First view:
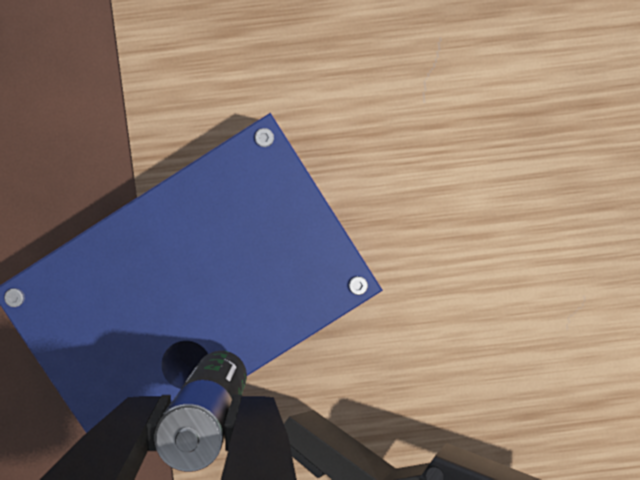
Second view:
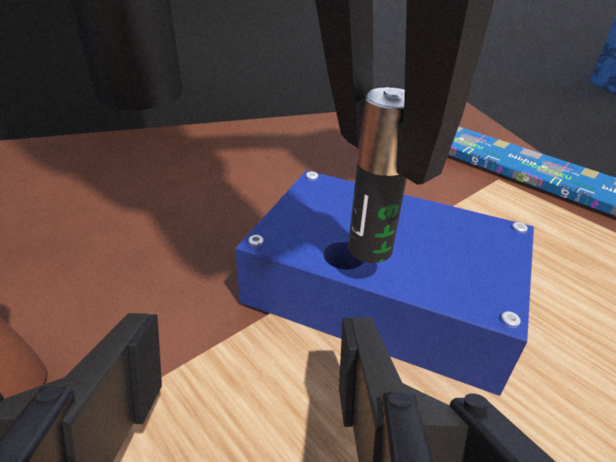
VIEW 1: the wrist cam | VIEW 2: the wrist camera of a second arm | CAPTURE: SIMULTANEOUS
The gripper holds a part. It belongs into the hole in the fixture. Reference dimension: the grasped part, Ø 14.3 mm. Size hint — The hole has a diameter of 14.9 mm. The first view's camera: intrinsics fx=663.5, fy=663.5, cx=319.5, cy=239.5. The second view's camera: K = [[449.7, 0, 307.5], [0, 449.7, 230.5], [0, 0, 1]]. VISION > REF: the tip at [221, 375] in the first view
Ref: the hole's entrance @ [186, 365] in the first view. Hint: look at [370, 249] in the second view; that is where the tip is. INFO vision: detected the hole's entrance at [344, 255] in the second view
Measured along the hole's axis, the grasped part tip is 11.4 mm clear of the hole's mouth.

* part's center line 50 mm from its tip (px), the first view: [188, 438]
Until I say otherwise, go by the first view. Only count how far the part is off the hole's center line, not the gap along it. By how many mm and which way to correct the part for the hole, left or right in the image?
12 mm left
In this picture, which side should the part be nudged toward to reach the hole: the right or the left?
It should be nudged toward the left.
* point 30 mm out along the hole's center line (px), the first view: [163, 394]
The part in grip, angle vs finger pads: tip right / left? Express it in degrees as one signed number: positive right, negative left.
-0.5
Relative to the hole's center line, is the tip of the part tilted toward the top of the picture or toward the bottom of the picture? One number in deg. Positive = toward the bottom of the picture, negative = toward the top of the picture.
0.0
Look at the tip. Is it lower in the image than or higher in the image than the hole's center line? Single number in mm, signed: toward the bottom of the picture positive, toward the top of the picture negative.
0
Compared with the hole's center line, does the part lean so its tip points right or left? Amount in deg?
0.0 deg
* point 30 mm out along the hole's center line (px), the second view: [351, 182]
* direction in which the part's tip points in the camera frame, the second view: [-0.03, 0.79, 0.61]
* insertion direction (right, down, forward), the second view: [-0.03, 0.79, 0.61]
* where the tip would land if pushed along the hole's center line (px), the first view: [227, 365]
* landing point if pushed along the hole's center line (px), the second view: [366, 275]
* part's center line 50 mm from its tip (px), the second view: [392, 96]
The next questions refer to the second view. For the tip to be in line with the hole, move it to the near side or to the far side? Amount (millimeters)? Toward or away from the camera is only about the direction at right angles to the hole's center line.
far side, 9 mm
